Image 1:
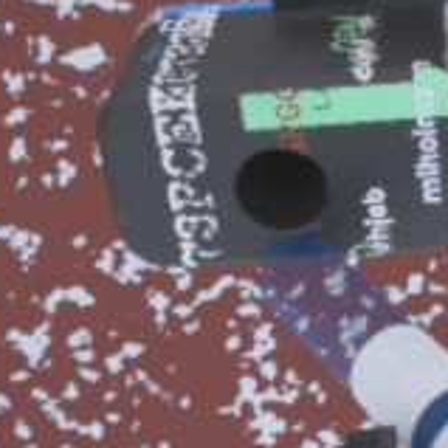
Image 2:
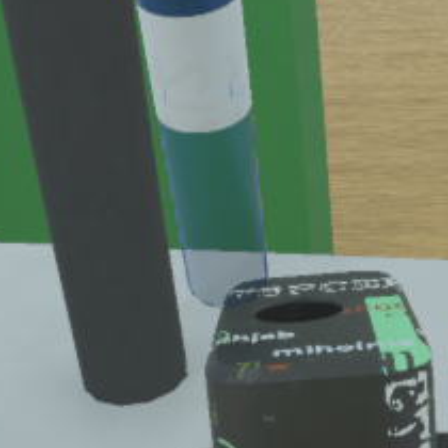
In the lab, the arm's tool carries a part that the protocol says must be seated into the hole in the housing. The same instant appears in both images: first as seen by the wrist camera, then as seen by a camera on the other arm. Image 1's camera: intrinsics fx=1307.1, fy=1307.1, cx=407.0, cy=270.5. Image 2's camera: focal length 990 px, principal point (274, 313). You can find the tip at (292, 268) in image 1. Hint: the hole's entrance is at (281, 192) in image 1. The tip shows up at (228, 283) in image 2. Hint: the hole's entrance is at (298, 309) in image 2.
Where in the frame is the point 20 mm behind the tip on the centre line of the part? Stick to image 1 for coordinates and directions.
(366, 341)
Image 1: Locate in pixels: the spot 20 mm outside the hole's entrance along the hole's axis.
(266, 277)
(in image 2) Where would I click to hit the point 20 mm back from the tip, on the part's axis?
(210, 153)
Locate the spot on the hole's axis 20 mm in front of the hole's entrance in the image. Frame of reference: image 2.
(284, 154)
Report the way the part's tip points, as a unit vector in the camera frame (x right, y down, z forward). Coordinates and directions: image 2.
[0.07, 0.72, 0.69]
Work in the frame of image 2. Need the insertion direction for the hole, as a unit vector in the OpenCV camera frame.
[0.09, 0.96, 0.25]
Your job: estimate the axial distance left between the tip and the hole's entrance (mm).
4.4
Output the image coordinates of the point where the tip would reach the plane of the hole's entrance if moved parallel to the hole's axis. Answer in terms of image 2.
(232, 316)
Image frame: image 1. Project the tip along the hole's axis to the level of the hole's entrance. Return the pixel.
(295, 250)
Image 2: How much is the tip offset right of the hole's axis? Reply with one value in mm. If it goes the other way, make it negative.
-8.6
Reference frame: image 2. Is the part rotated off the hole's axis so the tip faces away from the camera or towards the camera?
away
